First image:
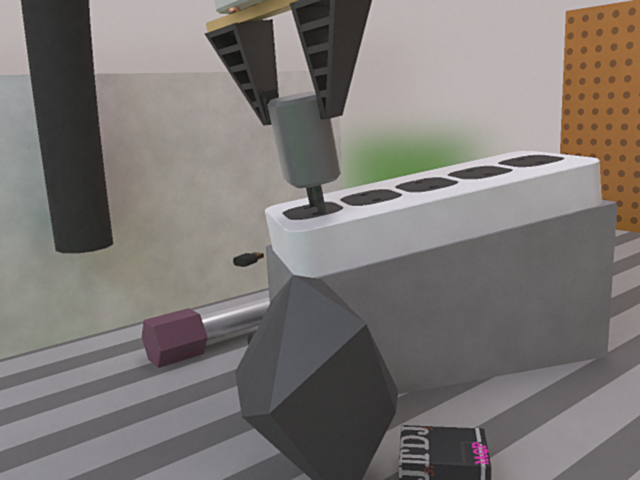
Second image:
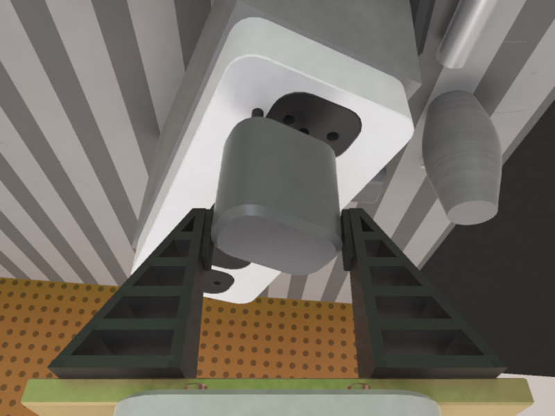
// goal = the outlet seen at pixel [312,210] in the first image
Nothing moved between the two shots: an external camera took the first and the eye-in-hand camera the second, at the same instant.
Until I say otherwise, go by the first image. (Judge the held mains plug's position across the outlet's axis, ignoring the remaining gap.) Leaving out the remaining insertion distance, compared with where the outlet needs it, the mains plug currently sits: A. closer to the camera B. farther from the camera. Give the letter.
A
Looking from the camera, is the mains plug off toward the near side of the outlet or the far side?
Near side
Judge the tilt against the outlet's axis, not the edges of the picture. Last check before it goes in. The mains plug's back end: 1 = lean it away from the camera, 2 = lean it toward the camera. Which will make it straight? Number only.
1
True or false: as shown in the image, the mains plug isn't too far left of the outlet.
True
